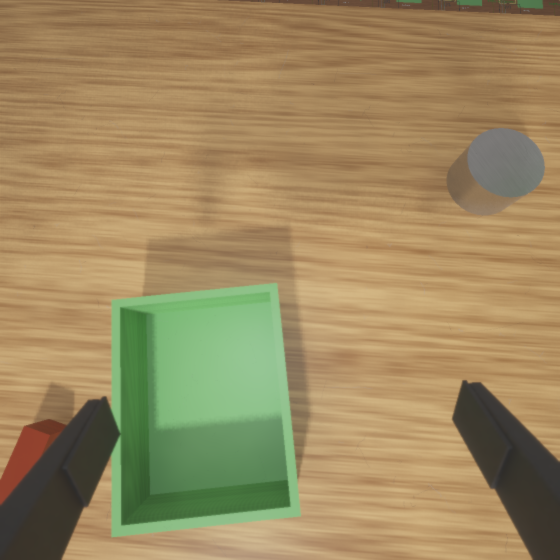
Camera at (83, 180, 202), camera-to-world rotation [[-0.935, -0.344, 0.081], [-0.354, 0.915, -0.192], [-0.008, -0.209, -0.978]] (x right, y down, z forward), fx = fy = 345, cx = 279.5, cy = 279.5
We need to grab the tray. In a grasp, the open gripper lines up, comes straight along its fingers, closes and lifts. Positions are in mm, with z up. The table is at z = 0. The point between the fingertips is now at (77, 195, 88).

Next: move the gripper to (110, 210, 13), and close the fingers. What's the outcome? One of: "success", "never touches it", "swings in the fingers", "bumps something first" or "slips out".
success
